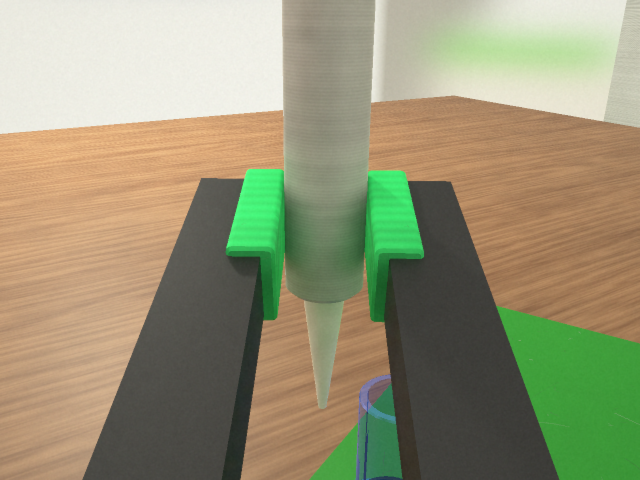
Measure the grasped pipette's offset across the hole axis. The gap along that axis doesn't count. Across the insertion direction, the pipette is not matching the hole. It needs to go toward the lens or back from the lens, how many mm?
Back from the lens, 7.5 mm.
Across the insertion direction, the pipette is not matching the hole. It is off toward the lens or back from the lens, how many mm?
Toward the lens, 7.5 mm.
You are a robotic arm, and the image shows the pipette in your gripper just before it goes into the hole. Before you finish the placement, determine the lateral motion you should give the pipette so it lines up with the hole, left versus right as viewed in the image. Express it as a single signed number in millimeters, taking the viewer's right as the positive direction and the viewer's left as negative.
+16.4 mm
